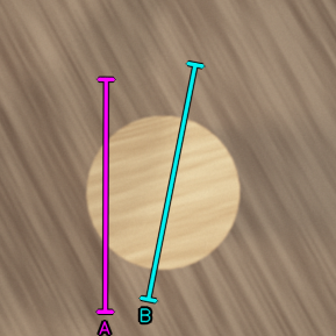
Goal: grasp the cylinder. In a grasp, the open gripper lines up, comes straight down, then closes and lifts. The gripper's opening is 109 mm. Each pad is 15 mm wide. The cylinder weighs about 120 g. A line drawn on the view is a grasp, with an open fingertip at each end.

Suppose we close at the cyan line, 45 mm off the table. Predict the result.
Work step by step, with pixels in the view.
Open fingertips: [148, 299] and [195, 64]
Way in: clear.
The fingers overlap it by 28 mm from their tips.
Width at the pads: 59 mm
Once gripped, the pads press on it head-on.
Weight: about 120 g
Center of mass: [170, 188], 1 mm horizontally from the middle of where it's gripped
The pads can hold that.
Answer: It's held firmly, and lifts cleanly.
